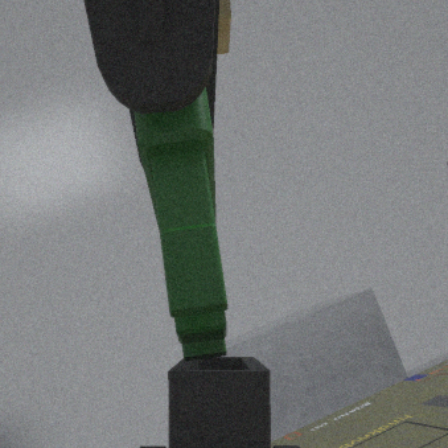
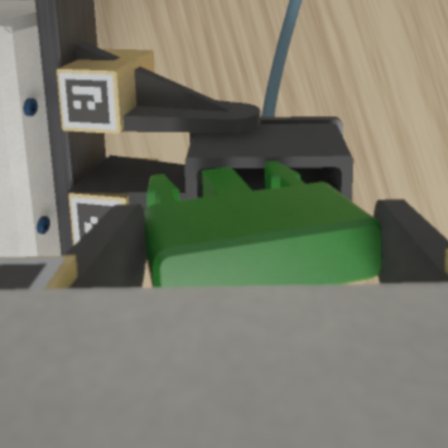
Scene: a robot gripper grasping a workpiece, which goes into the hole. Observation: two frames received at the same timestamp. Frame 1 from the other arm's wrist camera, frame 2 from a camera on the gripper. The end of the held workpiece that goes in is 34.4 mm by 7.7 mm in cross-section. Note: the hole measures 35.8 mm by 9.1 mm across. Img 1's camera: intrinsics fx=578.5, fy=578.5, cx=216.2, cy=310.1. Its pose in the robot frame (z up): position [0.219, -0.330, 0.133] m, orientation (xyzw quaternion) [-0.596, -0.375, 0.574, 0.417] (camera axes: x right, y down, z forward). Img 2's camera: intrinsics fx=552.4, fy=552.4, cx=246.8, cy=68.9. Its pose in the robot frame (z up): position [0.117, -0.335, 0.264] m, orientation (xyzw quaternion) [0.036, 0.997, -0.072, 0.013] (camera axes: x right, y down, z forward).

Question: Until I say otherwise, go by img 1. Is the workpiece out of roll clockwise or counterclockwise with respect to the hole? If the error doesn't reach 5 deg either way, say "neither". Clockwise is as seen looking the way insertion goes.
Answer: neither
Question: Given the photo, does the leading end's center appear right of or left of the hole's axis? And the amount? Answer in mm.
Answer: Left, 3 mm
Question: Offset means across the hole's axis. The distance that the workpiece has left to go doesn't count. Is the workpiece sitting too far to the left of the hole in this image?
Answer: Yes
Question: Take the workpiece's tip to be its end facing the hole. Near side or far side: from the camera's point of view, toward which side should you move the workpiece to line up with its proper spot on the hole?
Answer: Far side
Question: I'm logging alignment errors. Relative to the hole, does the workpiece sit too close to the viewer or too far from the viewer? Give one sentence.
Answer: It sits too close to the viewer.
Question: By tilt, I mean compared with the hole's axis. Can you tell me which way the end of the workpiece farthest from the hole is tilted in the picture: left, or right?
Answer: Left
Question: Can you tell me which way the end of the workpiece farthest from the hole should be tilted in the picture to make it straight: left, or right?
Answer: Right
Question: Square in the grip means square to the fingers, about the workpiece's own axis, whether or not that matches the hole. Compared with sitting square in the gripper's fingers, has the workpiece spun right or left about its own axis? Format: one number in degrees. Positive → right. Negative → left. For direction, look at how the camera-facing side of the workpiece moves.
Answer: 1
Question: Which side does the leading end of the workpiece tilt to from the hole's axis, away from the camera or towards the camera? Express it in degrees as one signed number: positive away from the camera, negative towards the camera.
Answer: -16
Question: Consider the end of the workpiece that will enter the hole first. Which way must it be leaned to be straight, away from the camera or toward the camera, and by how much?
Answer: Away from the camera, 16°
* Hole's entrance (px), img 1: (219, 362)
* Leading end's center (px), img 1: (202, 336)
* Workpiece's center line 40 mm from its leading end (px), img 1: (173, 119)
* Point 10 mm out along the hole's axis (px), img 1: (218, 306)
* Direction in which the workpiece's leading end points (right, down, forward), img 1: [0.14, 0.95, -0.30]
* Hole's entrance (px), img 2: (269, 184)
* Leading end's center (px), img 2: (216, 183)
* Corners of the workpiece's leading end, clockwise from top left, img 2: (150, 175), (278, 160), (279, 191), (152, 208)
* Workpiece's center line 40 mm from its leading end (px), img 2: (266, 252)
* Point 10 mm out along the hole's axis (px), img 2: (270, 203)
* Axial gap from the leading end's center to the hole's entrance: 5 mm
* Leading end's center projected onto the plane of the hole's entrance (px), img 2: (217, 175)
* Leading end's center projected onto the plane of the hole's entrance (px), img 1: (202, 367)
